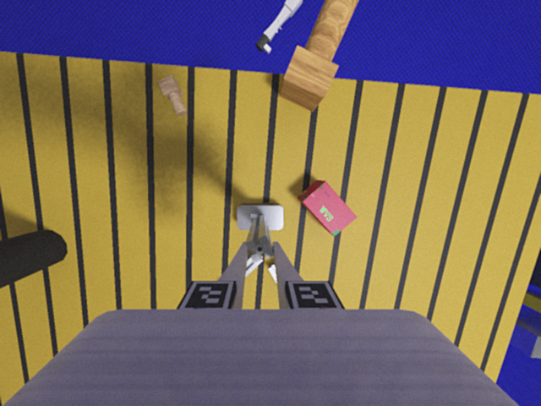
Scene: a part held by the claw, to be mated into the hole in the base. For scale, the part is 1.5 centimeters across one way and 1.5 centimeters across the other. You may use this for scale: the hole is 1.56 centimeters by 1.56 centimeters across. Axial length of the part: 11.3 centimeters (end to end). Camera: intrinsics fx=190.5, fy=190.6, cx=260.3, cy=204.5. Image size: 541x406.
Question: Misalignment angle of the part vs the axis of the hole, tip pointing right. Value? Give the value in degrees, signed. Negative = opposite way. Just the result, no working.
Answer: 0
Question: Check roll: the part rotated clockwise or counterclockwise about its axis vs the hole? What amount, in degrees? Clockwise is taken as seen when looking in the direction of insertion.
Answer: 21 degrees counterclockwise
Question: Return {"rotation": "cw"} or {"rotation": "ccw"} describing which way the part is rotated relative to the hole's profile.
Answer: {"rotation": "ccw"}
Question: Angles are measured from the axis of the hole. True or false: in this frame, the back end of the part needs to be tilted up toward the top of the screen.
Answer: False
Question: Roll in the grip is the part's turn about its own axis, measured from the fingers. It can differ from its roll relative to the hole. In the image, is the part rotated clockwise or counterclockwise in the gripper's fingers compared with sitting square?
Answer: counterclockwise
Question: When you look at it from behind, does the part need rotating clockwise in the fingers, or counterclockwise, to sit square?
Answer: clockwise
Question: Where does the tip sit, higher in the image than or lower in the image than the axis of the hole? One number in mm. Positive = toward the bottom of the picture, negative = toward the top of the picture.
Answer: 1
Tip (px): (260, 221)
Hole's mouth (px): (257, 219)
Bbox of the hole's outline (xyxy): [251, 213, 263, 225]
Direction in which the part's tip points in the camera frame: [0.01, -0.07, 1.00]
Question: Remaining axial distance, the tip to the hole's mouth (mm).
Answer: Can't tell exactly when looking along the axis: probably 0 to 20 mm. A side view would settle it.
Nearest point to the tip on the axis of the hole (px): (257, 221)
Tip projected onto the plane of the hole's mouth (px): (260, 220)
